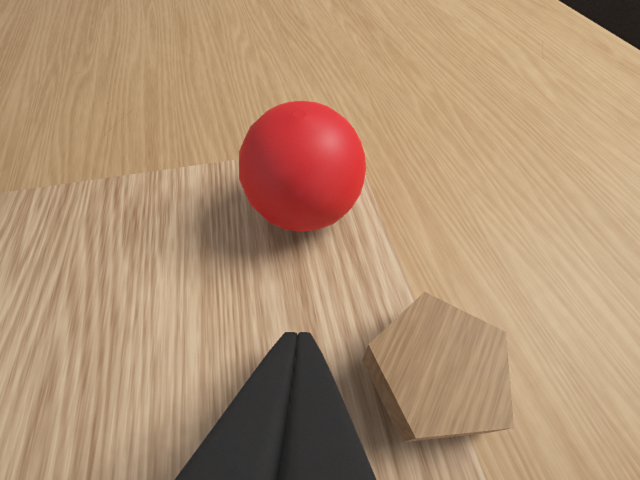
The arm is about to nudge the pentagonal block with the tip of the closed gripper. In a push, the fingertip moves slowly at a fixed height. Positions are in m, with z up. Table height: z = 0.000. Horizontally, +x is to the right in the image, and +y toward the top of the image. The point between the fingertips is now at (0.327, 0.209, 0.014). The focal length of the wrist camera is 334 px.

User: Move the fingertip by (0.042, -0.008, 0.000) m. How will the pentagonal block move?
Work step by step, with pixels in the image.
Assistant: The push goes from (297, 341) to (397, 360).
In the image, it goes mostly right.
The center of mass is at (435, 368).
The push's line passes through the center of mass.
Pushing right, through the center of mass, slides it with almost no turn.
Answer: It slides along with almost no turn.

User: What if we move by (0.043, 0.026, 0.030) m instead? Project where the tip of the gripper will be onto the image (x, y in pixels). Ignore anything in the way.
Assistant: (401, 255)

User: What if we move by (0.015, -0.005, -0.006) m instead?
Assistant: (331, 356)

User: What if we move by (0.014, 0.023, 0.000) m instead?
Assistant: (328, 293)
